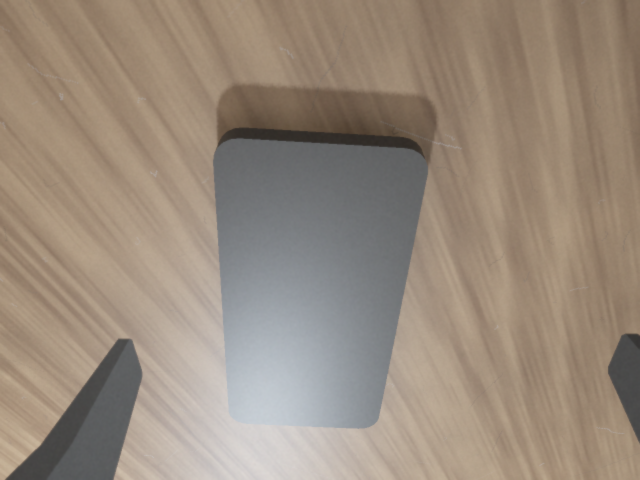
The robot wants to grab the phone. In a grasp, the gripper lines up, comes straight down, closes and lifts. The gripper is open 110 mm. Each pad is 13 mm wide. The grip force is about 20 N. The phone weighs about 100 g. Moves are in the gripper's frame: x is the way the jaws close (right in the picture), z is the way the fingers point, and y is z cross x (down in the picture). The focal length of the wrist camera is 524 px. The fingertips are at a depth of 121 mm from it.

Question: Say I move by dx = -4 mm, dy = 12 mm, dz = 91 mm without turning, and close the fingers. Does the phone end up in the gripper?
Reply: Yes

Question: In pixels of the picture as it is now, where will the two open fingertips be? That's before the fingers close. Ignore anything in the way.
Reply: (202, 200) and (488, 196)

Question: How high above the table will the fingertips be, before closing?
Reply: 7 mm
